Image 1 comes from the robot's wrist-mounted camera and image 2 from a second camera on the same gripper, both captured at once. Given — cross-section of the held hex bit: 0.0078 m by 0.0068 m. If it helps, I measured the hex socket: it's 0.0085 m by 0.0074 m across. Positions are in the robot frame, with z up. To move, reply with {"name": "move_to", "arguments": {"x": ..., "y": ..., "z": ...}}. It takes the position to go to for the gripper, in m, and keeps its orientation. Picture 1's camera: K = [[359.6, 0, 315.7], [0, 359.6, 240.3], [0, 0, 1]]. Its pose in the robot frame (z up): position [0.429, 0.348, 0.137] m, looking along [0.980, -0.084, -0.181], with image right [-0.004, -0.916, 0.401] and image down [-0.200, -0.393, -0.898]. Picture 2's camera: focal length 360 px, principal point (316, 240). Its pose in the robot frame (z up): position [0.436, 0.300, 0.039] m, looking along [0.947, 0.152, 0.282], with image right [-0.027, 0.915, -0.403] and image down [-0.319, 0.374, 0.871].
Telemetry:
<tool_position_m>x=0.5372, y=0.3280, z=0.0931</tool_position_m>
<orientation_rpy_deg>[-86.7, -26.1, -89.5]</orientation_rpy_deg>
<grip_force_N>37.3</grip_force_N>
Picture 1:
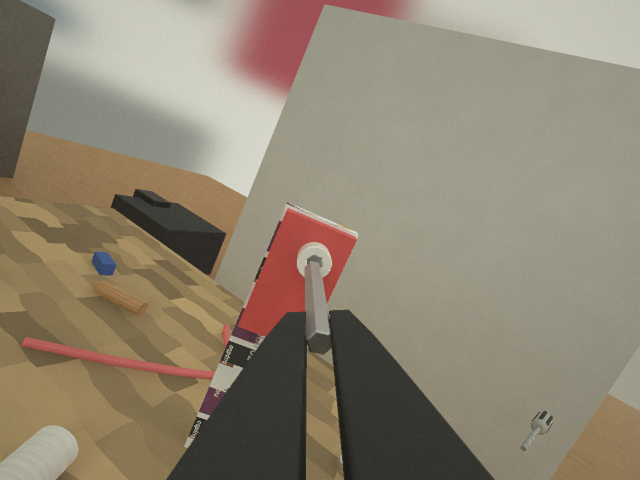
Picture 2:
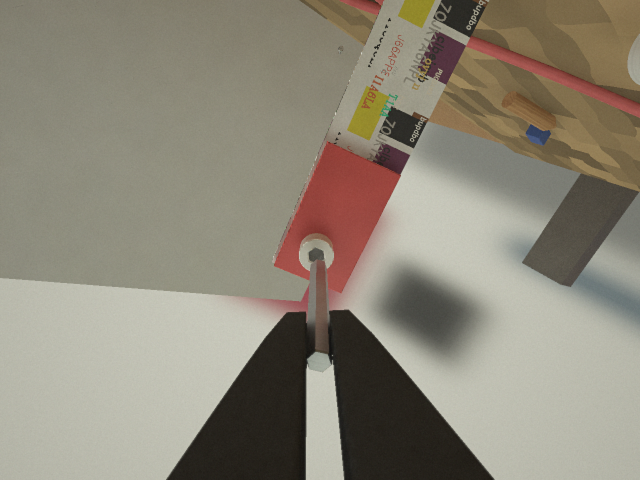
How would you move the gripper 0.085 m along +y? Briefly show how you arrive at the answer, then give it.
Now at x=0.5372, y=0.3280, z=0.0931
Move by x=0.0000, y=0.0850, z=0.0000
x: 0.5372 + 0.0000 = 0.5372
y: 0.3280 + 0.0850 = 0.4130
z: 0.0931 + 0.0000 = 0.0931
Final answer: {"name": "move_to", "arguments": {"x": 0.5372, "y": 0.4130, "z": 0.0931}}

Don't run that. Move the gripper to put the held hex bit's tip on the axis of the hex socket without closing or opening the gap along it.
{"name": "move_to", "arguments": {"x": 0.5372, "y": 0.3266, "z": 0.0927}}

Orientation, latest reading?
[-86.7, -26.1, -89.5]
